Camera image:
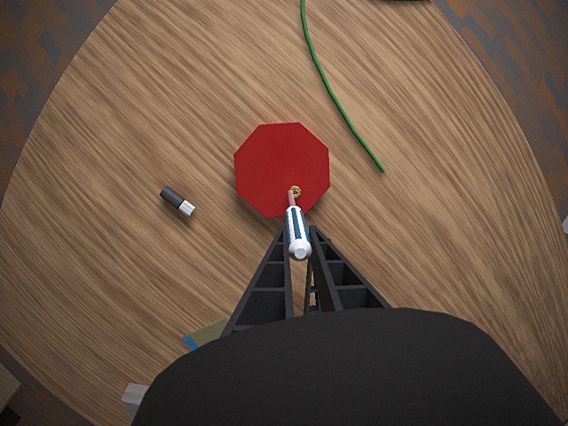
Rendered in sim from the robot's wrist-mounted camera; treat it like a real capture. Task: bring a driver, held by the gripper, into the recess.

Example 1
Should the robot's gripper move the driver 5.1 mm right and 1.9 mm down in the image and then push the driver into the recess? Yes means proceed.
No. Turn the driver 19° clockwise, as seen from its back end. Then make that move, and slide it straight in.
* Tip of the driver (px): [290, 192]
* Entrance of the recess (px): [295, 192]
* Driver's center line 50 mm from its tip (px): [292, 204]
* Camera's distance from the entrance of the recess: 30.0 cm
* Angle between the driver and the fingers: 0°
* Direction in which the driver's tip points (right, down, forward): [-0.02, -0.27, 0.96]
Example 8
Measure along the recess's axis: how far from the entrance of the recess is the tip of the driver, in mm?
Hard to tell when looking along the axis: probably 0 to 20 mm. A side view would settle it.
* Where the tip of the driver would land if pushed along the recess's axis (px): [289, 190]
